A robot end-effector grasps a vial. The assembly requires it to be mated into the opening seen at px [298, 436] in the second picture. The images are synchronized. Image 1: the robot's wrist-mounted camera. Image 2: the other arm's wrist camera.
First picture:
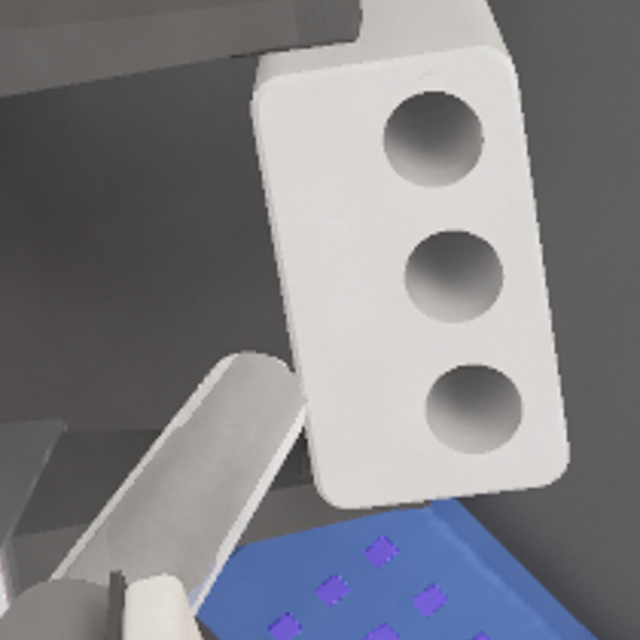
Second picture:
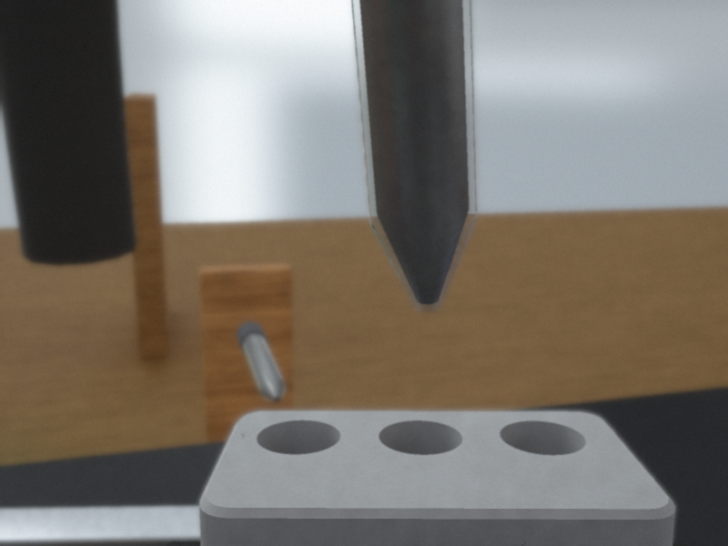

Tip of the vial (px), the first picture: (275, 370)
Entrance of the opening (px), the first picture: (433, 139)
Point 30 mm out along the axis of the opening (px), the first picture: (449, 221)
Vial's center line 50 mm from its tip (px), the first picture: (133, 583)
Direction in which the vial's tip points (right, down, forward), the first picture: [0.28, -0.16, 0.95]
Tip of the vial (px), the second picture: (428, 306)
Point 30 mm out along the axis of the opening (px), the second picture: (295, 224)
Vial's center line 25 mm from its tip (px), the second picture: (414, 63)
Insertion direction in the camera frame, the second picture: [0.00, 0.98, 0.18]
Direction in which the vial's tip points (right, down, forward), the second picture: [0.08, 0.93, 0.36]
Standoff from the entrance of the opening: 23.7 mm
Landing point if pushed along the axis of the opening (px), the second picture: (424, 511)
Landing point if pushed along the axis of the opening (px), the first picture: (282, 291)
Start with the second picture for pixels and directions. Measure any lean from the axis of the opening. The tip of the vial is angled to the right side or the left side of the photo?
It is angled to the right side.
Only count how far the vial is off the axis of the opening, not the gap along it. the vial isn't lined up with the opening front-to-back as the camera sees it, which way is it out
forward, toward the camera
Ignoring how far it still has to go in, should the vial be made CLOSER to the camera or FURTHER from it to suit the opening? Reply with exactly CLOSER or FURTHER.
FURTHER
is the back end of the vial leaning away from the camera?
no
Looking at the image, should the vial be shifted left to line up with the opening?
Yes
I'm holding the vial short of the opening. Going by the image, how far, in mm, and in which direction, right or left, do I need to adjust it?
15.7 mm, left
